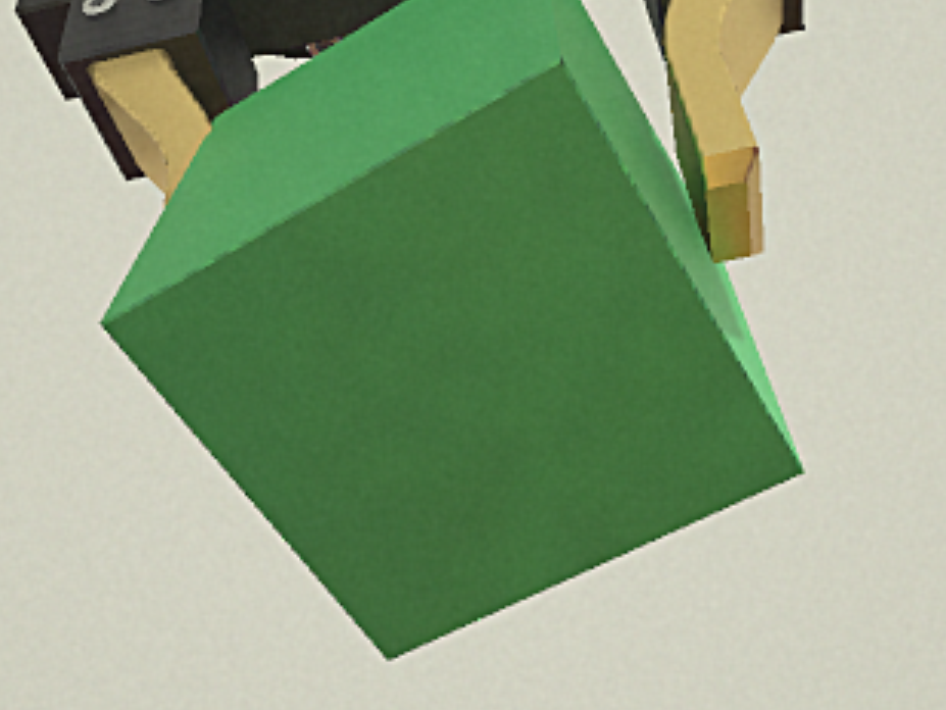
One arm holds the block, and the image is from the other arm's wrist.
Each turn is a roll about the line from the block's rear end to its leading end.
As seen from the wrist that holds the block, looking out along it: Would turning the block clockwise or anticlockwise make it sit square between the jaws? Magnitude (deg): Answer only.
anticlockwise, 18°
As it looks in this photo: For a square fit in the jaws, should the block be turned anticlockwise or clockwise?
clockwise
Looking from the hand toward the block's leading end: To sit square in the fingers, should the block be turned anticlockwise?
yes
